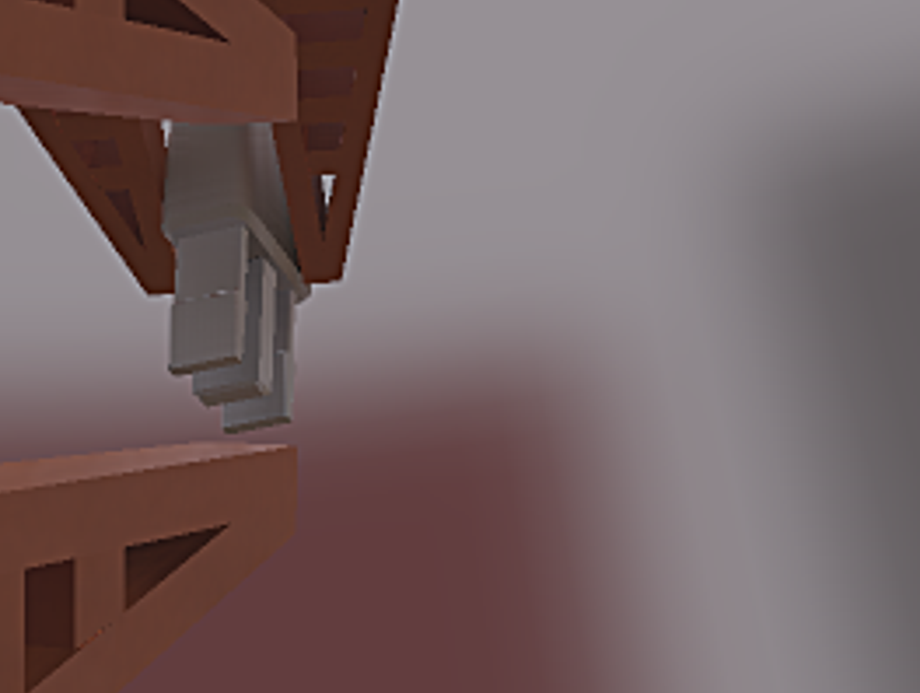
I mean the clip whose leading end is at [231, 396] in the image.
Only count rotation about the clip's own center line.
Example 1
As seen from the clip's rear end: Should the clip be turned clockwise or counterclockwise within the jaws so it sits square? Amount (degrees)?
13.0° counterclockwise
